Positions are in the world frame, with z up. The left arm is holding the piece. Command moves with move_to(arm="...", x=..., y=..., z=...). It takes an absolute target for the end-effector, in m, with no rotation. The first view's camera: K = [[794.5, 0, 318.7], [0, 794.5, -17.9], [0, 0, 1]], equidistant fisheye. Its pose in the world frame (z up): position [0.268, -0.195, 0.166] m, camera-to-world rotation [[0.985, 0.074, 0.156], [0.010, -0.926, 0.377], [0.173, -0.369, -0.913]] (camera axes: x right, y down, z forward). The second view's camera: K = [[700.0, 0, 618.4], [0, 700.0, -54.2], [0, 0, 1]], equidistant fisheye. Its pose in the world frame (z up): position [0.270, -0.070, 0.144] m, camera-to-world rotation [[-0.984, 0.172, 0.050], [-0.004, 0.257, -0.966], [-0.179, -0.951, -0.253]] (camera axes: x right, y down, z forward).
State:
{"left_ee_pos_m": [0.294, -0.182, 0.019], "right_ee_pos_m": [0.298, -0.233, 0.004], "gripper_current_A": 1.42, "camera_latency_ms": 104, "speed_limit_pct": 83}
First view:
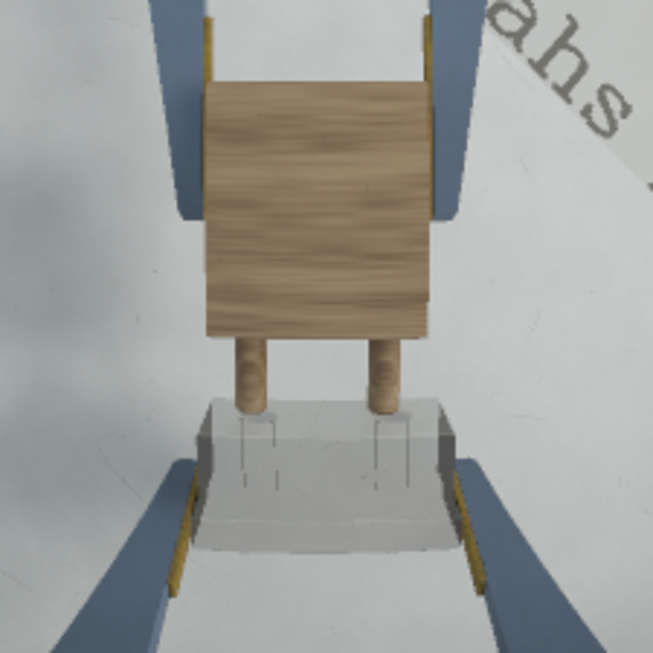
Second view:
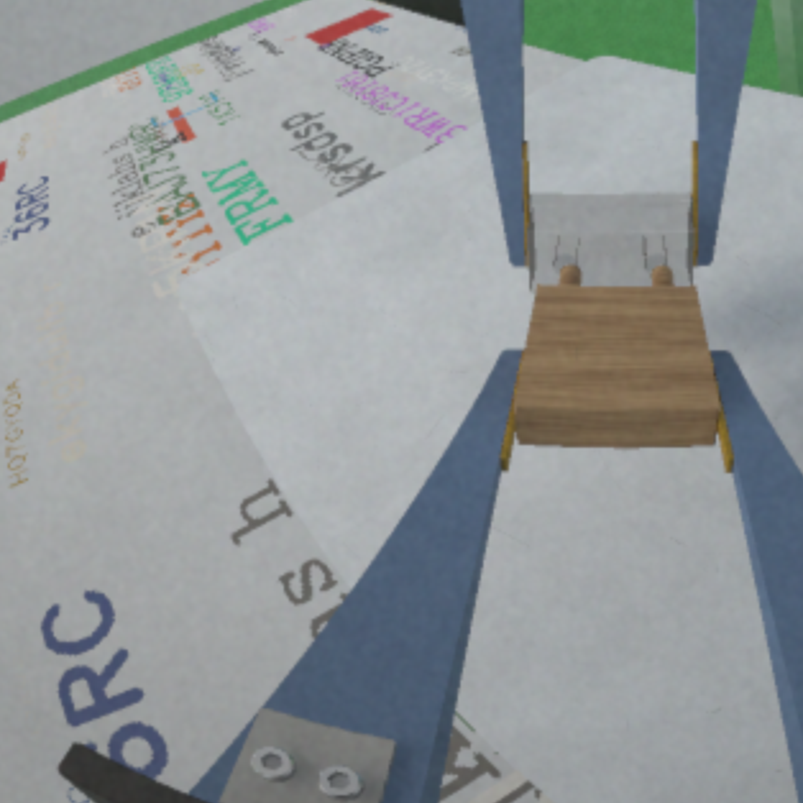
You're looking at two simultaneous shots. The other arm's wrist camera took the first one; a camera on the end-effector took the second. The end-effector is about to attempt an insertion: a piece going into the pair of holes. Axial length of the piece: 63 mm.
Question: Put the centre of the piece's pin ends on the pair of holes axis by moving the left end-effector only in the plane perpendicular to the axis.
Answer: move_to(arm="left", x=0.295, y=-0.182, z=0.022)
